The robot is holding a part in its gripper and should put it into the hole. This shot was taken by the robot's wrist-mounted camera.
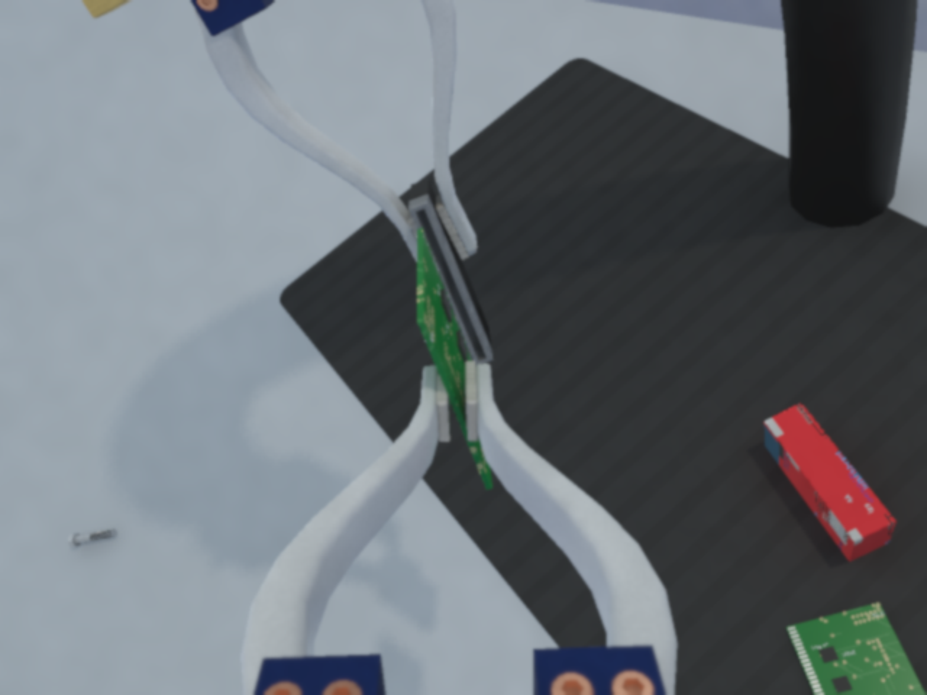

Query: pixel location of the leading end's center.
(450, 308)
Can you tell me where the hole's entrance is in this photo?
(453, 288)
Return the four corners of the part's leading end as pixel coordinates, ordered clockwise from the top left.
(417, 231), (423, 229), (479, 377), (474, 378)
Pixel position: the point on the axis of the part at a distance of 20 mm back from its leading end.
(453, 348)
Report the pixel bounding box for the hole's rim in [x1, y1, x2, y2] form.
[415, 208, 486, 361]
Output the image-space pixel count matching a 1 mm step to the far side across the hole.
2.9
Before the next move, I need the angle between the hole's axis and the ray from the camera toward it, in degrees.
25.8
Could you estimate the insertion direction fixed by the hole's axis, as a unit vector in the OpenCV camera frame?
[-0.02, -0.49, 0.87]
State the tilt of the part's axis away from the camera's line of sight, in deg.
31.2
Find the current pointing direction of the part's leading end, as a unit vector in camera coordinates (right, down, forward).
[-0.04, -0.55, 0.83]
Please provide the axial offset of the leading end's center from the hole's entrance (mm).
18.8
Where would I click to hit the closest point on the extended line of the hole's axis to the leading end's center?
(453, 317)
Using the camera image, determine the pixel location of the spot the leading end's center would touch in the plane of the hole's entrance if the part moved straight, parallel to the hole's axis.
(449, 280)
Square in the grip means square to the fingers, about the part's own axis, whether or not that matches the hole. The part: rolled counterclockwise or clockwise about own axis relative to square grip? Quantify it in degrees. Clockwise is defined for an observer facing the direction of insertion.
15.1° counterclockwise
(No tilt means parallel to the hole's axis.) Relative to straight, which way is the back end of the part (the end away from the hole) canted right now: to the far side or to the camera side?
Far side
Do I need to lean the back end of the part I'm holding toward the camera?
Yes.
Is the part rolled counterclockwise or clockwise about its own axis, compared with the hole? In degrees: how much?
2.8° clockwise
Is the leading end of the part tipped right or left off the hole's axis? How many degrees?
1.4° left
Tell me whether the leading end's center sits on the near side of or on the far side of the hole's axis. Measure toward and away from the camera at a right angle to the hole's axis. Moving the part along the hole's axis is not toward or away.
Near side
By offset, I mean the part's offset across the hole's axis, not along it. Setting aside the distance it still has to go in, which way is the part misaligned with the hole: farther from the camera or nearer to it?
Nearer
